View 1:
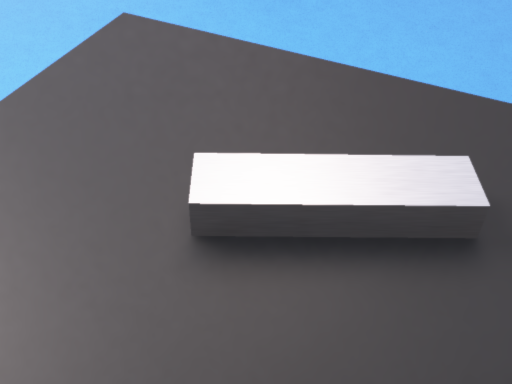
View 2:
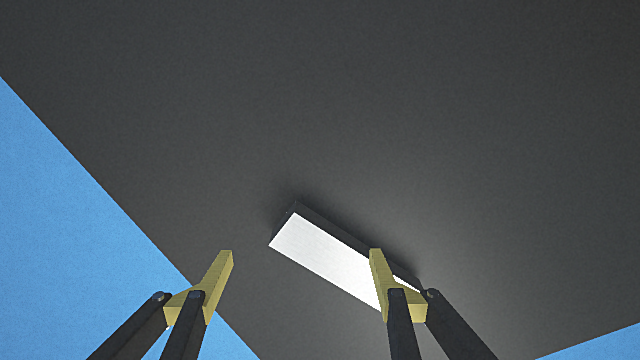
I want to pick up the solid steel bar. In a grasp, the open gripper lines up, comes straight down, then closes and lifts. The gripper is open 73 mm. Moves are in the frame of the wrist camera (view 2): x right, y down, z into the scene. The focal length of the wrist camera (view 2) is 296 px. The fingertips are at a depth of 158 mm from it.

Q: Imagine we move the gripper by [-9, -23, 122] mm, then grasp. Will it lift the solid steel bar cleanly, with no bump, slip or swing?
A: No

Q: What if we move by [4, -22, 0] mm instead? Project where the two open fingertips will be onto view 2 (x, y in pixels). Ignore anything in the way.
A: [239, 217] and [376, 215]

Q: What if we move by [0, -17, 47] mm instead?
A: [252, 215] and [358, 214]

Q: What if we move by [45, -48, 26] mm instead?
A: [317, 169] and [434, 167]

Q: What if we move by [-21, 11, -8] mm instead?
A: [186, 283] and [329, 281]

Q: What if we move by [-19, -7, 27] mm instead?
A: [215, 234] and [331, 233]

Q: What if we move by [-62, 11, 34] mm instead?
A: [153, 260] and [265, 259]

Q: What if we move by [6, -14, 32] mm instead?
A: [257, 223] and [370, 222]
